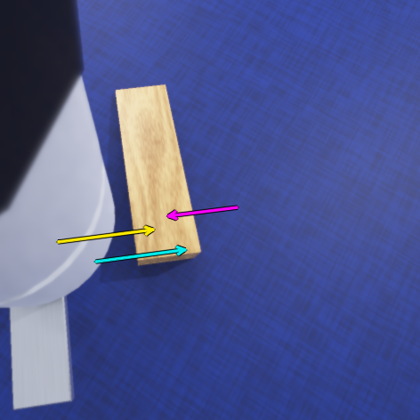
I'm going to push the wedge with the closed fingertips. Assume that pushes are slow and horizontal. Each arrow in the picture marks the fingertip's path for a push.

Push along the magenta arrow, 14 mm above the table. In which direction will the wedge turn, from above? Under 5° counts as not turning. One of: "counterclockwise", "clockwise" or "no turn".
clockwise
